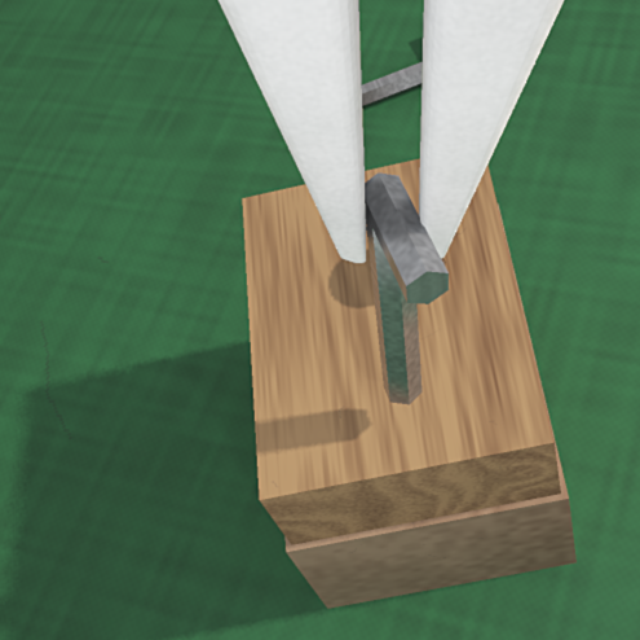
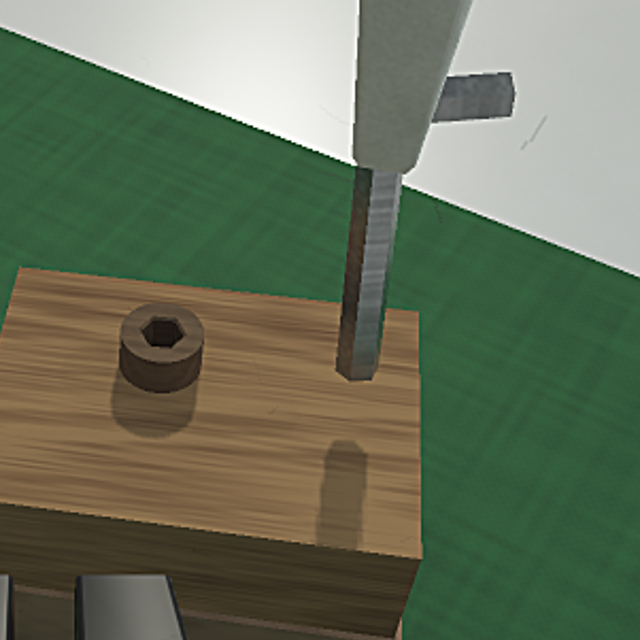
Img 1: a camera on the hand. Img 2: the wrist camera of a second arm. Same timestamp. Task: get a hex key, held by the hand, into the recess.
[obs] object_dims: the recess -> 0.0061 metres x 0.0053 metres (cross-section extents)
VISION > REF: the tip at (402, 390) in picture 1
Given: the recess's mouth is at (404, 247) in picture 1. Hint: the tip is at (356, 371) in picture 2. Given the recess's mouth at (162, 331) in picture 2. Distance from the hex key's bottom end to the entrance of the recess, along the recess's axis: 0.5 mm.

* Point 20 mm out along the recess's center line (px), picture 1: (381, 167)
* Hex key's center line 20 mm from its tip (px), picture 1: (395, 306)
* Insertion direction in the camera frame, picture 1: [0.20, 0.55, 0.81]
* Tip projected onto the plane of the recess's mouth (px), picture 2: (355, 374)
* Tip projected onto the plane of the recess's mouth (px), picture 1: (403, 392)
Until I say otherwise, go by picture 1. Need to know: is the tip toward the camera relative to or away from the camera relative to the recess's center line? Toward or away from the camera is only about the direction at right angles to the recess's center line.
Toward
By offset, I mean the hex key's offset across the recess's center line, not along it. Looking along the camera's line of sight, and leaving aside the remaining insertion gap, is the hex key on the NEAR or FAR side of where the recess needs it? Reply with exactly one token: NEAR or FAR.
NEAR
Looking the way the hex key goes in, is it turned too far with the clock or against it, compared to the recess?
Against it
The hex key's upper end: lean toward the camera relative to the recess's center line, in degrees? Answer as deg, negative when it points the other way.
-3
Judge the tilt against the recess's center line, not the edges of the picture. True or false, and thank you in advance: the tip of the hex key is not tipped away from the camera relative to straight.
True
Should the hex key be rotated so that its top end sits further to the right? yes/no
no
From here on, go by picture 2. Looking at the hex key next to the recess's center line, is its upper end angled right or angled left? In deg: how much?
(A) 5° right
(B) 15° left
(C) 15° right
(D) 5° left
D
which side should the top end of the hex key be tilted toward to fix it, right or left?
right
